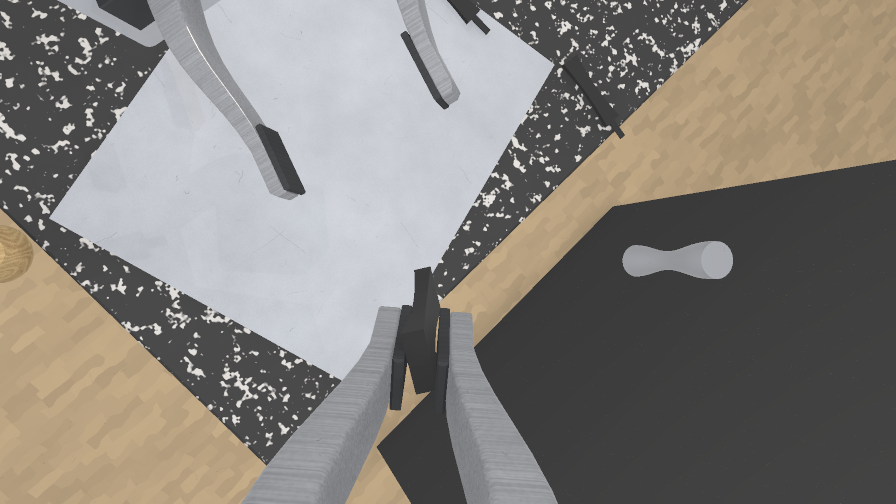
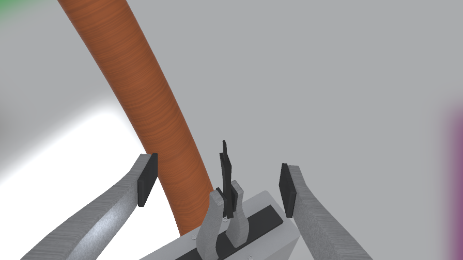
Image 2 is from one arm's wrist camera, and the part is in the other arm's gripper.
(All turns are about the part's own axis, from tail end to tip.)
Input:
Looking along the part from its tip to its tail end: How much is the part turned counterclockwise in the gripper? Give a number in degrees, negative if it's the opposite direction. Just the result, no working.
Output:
-17.7
